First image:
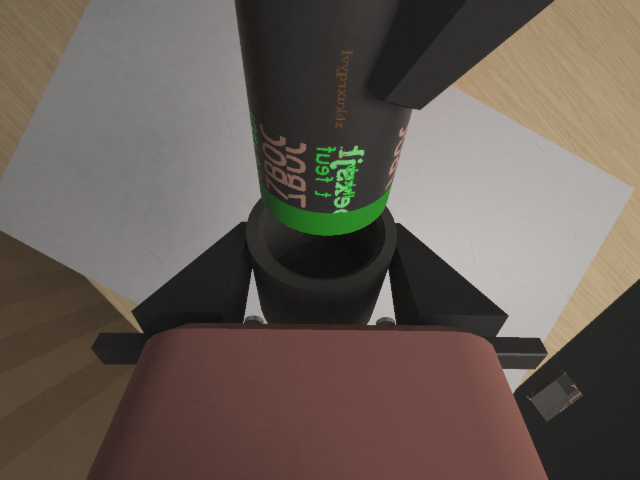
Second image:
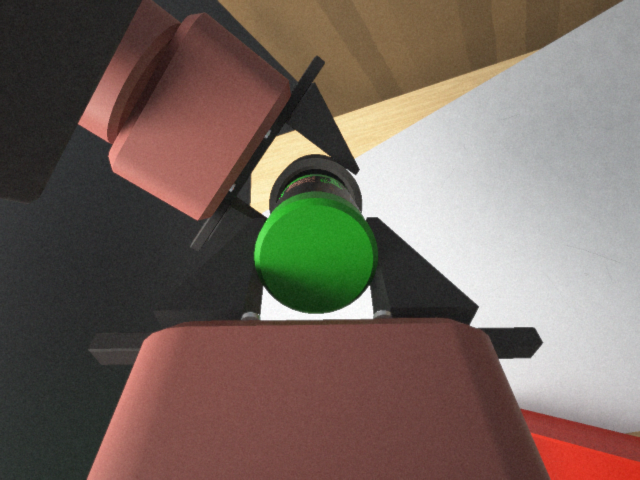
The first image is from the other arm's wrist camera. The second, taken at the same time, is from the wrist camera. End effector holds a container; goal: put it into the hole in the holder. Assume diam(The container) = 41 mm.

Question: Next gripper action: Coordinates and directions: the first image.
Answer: It's lined up and straight, so guide it straight in.
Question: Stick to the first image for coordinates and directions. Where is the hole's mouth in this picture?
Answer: [321, 225]
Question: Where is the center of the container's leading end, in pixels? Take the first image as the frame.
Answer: [324, 190]
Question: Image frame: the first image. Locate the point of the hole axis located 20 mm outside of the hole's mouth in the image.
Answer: [324, 185]
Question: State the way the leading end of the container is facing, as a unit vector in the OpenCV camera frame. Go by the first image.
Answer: [-0.04, 0.62, 0.78]
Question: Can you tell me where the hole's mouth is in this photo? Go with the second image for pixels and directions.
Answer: [315, 206]
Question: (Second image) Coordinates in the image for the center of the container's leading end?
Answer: [315, 212]
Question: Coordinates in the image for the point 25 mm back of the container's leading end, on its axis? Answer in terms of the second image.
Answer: [316, 223]
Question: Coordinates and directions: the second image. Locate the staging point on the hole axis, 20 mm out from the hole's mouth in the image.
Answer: [315, 213]
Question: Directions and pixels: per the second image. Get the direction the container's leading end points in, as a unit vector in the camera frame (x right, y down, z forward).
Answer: [-0.01, -0.29, 0.96]
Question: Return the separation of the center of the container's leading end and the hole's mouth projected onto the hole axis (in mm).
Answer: 17.5 mm
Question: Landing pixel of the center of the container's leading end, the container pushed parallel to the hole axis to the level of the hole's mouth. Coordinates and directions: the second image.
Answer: [315, 206]
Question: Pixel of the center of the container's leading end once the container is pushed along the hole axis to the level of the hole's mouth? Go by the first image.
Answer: [321, 225]
